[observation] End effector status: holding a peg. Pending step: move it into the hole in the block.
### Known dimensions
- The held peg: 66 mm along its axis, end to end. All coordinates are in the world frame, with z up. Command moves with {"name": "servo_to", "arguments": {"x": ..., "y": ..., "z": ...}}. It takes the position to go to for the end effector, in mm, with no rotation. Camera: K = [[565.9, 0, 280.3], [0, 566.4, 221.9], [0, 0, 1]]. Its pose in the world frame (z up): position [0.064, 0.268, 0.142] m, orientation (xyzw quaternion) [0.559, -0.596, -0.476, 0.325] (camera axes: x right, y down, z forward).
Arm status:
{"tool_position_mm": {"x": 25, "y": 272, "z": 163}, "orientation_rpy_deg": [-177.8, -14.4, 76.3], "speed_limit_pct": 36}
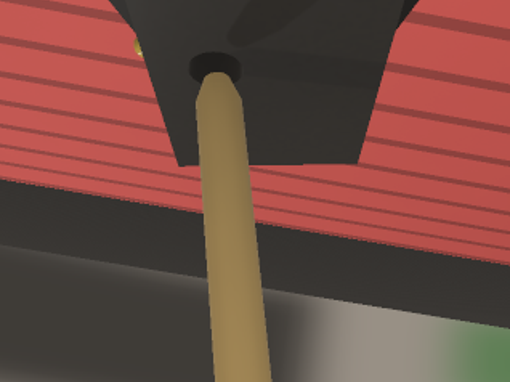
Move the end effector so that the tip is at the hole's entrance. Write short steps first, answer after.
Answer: Now at {"x": 25, "y": 272, "z": 163}
Move by {"x": -2, "y": 1, "z": -2}
x: 25 - 2 = 23
y: 272 + 1 = 273
z: 163 - 2 = 161
Answer: {"name": "servo_to", "arguments": {"x": 23, "y": 273, "z": 161}}
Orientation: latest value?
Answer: [-177.8, -14.4, 76.3]
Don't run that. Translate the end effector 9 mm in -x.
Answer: {"name": "servo_to", "arguments": {"x": 16, "y": 272, "z": 163}}
